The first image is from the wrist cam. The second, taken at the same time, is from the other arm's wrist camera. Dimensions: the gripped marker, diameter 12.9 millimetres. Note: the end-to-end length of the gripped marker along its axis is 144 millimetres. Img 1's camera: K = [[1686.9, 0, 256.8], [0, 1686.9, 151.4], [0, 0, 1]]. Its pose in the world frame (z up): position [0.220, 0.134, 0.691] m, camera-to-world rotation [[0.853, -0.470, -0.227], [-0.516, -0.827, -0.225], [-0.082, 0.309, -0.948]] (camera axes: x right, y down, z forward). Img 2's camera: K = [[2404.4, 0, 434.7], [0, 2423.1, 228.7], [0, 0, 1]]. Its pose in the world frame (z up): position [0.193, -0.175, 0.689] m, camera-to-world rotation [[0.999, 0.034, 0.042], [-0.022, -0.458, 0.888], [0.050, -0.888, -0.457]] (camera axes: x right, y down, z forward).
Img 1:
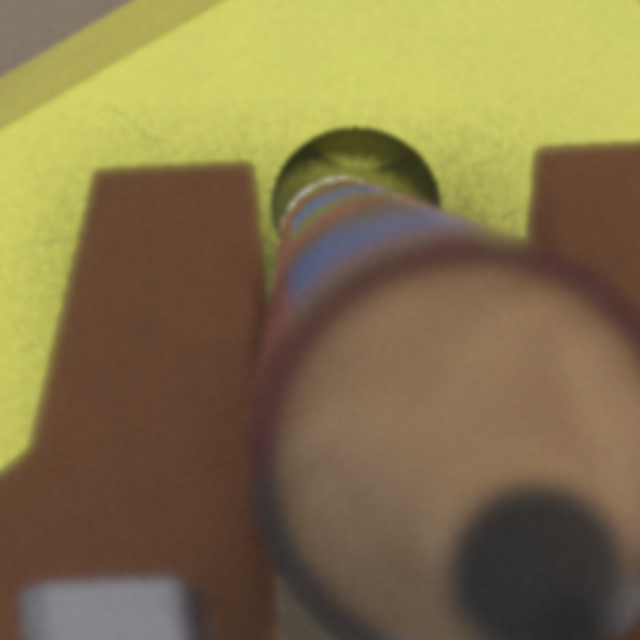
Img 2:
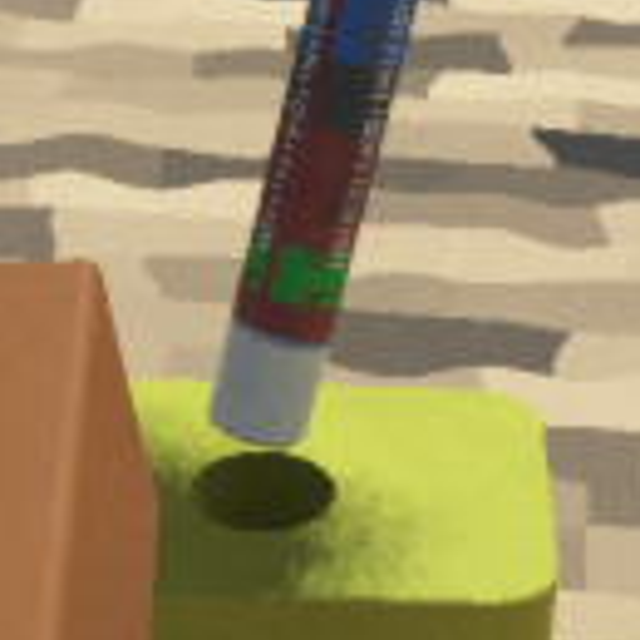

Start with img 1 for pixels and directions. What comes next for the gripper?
Tilt the gripped marker's rear end 2.1° left and 18.3° farther from the camera, pivoting on its leading end. Then slide it straight in.
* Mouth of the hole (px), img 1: [355, 207]
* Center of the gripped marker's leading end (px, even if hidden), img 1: [342, 239]
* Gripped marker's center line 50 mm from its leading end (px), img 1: [362, 273]
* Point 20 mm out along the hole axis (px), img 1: [350, 277]
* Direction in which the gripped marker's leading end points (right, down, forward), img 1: [0.02, 0.00, 1.00]
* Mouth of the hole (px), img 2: [263, 490]
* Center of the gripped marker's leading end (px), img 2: [254, 431]
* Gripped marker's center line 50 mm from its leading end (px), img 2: [351, 47]
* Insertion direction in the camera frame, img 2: [-0.05, 0.89, 0.46]
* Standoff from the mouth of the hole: 8.5 mm
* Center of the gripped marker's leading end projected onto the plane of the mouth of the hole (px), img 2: [253, 488]
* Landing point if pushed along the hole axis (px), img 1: [345, 211]
